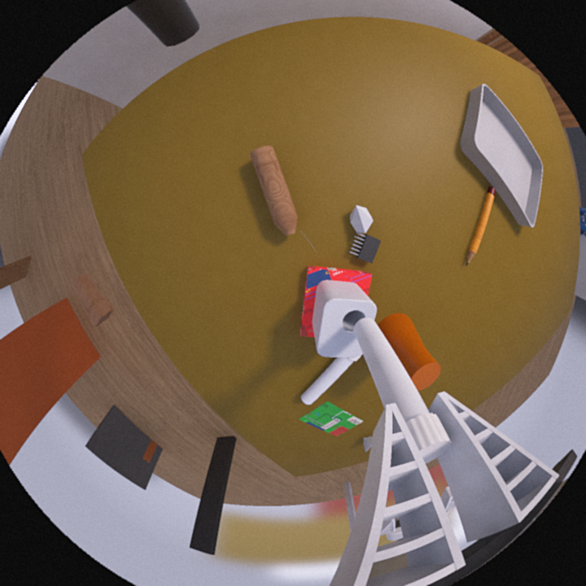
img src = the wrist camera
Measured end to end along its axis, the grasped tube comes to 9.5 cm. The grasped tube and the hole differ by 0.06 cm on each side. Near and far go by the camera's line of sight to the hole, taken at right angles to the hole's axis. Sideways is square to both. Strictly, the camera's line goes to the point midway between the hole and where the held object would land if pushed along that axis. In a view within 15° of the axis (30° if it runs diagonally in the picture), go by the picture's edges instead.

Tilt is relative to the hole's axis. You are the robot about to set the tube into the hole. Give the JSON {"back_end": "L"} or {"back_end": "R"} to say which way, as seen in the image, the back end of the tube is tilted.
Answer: {"back_end": "L"}

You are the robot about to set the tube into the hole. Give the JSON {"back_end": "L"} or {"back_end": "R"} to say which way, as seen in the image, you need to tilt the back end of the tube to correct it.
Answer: {"back_end": "R"}

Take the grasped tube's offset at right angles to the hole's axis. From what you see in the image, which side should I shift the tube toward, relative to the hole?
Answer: The left

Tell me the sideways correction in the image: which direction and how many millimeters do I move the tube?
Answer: Left, 4.3 mm

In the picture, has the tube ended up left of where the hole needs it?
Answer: No

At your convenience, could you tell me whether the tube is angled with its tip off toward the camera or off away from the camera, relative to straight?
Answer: Away

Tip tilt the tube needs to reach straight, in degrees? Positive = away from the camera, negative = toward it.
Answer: -1.8°
